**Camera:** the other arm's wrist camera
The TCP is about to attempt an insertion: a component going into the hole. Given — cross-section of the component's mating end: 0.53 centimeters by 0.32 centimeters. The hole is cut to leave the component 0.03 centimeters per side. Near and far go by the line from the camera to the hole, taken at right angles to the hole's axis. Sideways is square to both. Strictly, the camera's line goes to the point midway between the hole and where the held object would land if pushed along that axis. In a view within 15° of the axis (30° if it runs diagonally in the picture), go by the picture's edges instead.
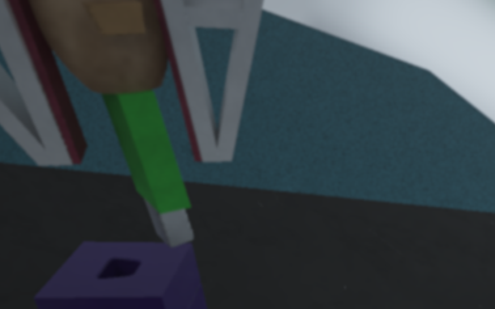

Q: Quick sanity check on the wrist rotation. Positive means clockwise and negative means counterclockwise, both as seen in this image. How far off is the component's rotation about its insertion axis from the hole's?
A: -30°

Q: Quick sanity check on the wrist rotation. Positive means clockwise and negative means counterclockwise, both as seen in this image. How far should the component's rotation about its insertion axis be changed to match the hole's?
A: 30°

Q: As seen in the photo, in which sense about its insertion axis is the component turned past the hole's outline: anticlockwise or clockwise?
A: anticlockwise

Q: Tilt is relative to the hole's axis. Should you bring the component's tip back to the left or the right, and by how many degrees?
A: The left, 4°

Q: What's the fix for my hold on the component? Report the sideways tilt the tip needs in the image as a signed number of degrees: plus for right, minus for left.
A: -4°

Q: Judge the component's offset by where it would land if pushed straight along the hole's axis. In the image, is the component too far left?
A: No

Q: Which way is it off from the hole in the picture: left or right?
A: Right

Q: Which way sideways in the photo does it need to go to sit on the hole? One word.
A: left
